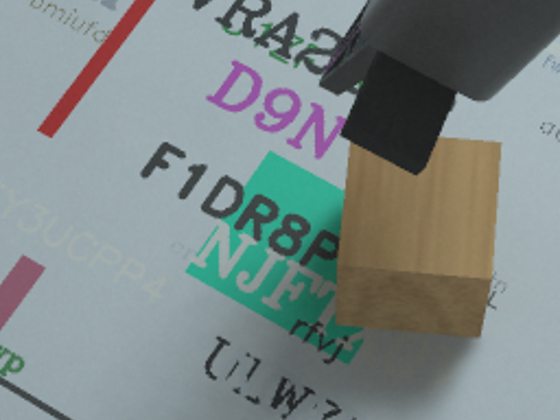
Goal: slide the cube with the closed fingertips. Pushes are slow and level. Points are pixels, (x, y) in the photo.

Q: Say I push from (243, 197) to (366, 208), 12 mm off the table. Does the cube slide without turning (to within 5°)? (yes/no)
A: no
